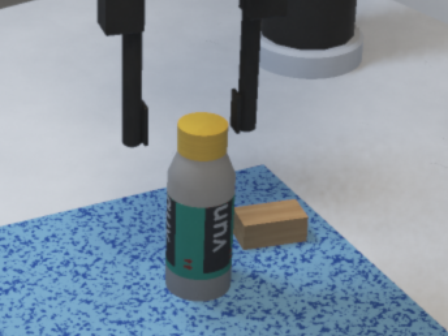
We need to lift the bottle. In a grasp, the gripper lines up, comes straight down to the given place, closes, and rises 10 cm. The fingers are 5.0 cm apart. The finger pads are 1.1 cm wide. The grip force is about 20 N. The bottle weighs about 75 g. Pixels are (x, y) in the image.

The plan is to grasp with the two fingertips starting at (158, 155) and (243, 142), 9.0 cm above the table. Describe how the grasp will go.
It's held firmly, and lifts cleanly.
